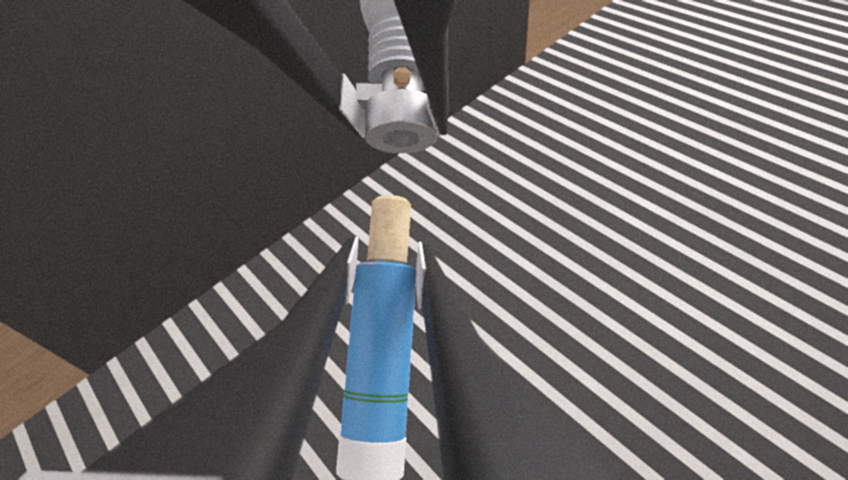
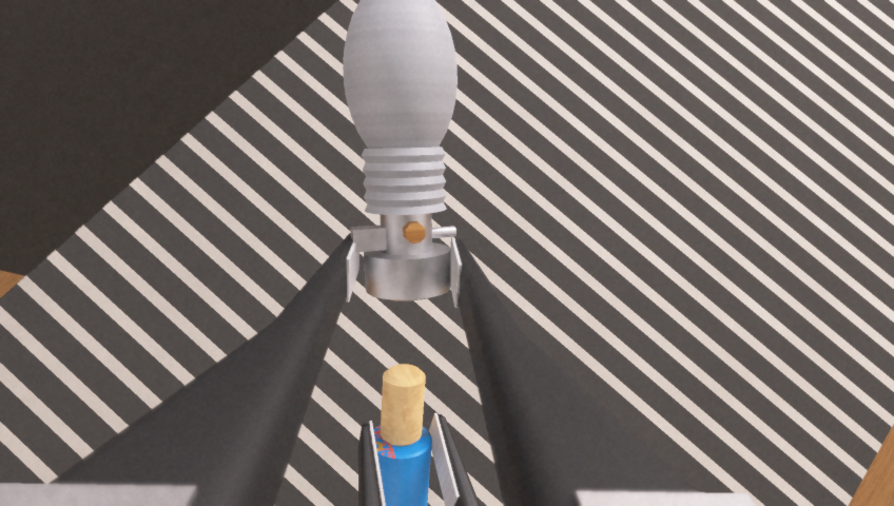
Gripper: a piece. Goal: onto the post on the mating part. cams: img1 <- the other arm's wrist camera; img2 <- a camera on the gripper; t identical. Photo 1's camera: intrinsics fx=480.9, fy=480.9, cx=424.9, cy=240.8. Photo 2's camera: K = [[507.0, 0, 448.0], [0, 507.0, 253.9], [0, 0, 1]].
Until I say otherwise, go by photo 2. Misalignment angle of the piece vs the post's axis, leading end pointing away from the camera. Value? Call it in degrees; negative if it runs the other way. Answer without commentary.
-2.3
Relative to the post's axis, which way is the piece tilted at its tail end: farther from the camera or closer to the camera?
farther
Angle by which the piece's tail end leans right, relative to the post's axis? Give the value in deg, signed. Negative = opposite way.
-5.2
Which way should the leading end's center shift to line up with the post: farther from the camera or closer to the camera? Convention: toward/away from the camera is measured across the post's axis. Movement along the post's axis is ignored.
closer
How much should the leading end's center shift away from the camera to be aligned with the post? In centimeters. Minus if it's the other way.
-0.6
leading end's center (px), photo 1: [401, 138]
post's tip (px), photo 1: [391, 199]
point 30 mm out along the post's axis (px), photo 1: [399, 104]
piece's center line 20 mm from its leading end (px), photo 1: [400, 81]
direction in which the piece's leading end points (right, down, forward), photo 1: [0.02, 0.97, -0.23]
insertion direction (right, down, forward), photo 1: [-0.06, 0.98, -0.18]
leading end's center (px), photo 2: [408, 288]
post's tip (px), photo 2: [404, 371]
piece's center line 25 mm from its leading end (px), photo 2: [405, 194]
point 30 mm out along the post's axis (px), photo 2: [410, 263]
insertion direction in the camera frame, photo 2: [-0.07, 0.97, 0.25]
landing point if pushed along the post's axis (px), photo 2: [404, 361]
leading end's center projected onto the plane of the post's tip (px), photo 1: [396, 204]
